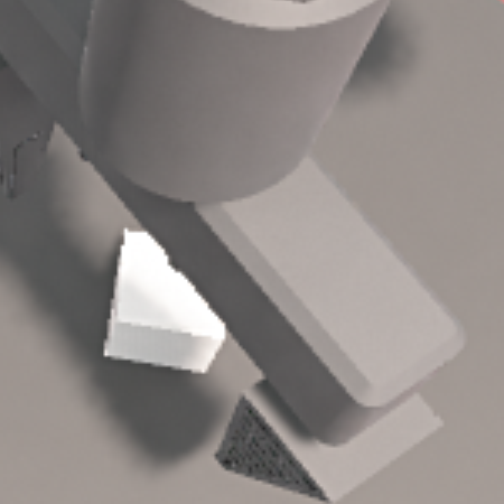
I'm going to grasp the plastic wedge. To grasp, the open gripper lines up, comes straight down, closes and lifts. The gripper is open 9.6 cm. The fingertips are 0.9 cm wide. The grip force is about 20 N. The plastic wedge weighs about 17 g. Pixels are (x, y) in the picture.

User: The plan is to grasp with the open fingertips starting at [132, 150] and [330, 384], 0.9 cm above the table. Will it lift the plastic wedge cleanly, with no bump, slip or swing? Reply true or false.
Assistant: false
